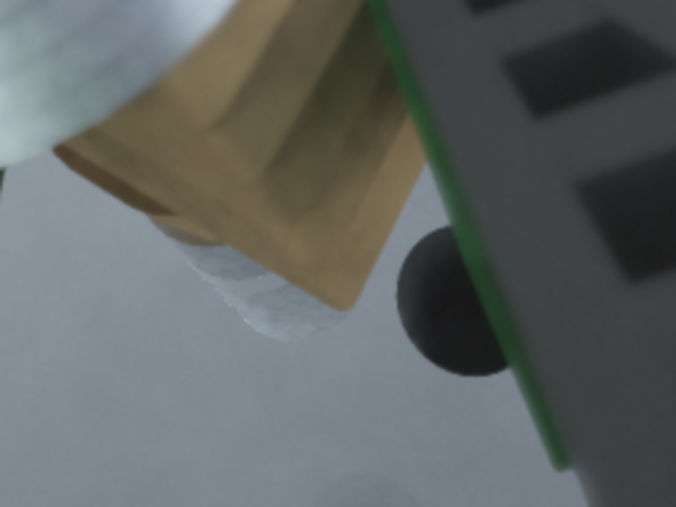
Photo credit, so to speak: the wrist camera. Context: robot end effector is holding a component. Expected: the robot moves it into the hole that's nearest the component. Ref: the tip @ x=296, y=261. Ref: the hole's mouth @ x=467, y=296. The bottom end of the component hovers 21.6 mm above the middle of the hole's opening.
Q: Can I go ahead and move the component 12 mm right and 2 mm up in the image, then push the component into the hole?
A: Yes. It's already straight, so go ahead.
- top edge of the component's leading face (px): x=289, y=191
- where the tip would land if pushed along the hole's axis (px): x=358, y=333
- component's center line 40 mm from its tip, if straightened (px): x=114, y=53
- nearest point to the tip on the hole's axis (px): x=419, y=217
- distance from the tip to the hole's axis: 12 mm
